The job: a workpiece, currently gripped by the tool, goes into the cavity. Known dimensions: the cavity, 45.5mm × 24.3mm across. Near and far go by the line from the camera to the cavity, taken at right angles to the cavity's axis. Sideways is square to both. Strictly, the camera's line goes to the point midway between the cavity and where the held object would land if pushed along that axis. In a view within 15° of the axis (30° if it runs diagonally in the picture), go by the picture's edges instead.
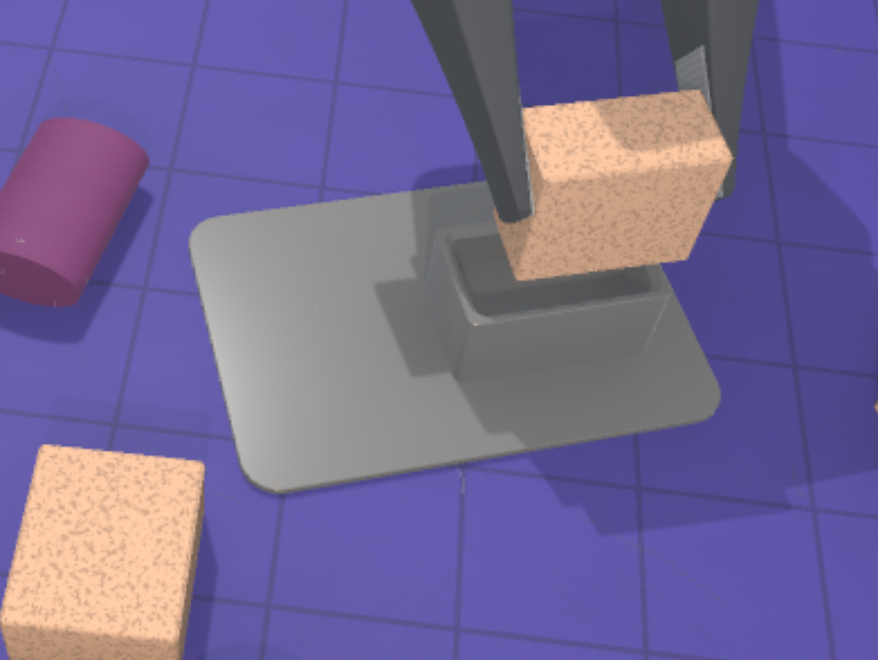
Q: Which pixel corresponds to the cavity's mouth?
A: [553, 261]
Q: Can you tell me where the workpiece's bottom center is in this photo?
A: [589, 236]
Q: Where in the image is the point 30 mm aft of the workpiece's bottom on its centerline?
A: [618, 152]
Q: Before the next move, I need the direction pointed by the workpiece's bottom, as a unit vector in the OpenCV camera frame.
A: [-0.05, 0.56, 0.83]
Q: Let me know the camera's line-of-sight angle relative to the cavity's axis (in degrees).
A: 42°
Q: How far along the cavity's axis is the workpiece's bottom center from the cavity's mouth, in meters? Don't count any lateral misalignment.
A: 0.0077 m
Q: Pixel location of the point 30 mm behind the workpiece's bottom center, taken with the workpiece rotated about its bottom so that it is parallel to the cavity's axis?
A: [620, 149]
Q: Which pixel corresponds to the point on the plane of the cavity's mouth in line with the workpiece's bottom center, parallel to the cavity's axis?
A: [581, 257]
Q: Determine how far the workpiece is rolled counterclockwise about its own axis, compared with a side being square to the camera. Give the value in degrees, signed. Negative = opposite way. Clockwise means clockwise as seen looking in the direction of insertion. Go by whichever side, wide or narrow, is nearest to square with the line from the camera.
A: 32
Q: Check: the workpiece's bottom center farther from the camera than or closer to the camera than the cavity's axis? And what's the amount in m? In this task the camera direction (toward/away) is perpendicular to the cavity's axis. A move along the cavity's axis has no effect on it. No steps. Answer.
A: Farther, 0.0041 m
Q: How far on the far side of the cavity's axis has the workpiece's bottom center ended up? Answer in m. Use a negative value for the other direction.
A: 0.0041
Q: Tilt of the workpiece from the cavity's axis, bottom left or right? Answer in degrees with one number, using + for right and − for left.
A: 0
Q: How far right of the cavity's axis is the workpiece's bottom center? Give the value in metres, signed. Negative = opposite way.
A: 0.0062
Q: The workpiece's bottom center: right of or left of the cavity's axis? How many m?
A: Right, 0.0062 m
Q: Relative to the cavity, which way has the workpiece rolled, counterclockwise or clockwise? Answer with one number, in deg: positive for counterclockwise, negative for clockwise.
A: -2
